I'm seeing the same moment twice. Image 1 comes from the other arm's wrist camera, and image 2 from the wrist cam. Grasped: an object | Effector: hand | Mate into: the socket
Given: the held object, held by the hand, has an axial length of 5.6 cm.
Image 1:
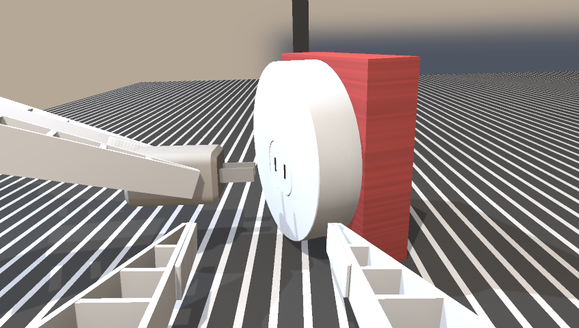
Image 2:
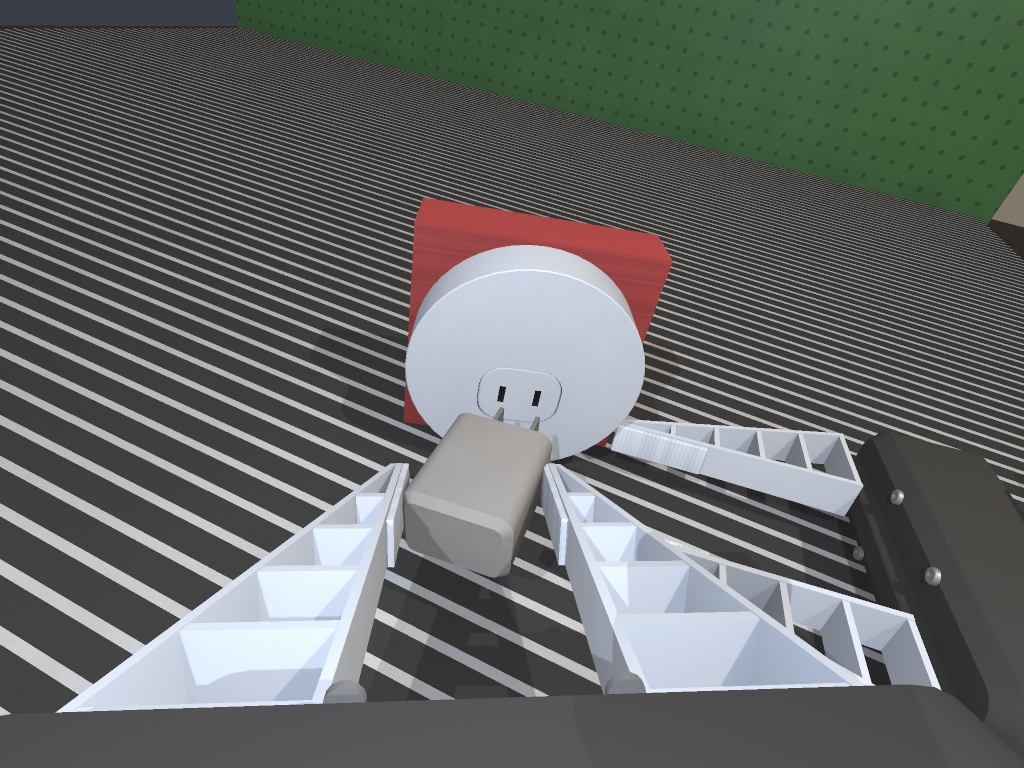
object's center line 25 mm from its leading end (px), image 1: x=201, y=173
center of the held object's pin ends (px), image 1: x=255, y=171
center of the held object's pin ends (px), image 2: x=519, y=418
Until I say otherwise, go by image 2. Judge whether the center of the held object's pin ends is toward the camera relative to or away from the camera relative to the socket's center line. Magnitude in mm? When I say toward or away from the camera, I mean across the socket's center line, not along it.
toward, 0.1 mm
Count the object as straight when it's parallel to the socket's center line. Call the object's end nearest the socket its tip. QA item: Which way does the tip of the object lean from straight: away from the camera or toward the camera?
The tip leans 4.2° away from the camera.
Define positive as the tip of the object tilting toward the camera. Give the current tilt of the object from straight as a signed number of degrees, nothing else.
-4.2
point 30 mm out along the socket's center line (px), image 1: x=217, y=177
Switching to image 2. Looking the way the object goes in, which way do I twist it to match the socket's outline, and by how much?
Clockwise, 5.7°
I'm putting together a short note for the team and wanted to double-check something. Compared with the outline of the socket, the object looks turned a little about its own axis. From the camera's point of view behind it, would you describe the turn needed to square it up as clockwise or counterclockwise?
Clockwise
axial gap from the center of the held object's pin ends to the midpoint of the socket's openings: 12.4 mm
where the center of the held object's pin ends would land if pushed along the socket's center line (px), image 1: x=279, y=167
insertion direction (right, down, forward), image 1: [0.93, -0.13, 0.35]
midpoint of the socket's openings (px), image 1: x=279, y=168
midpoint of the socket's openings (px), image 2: x=519, y=396
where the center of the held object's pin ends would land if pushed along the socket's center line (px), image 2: x=519, y=396
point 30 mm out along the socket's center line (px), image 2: x=520, y=455
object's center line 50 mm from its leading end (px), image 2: x=460, y=525
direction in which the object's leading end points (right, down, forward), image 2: [0.33, -0.52, 0.79]
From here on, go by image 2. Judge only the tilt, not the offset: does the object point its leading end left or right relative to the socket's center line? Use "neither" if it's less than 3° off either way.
right
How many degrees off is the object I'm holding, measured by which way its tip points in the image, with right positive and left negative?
19.0°
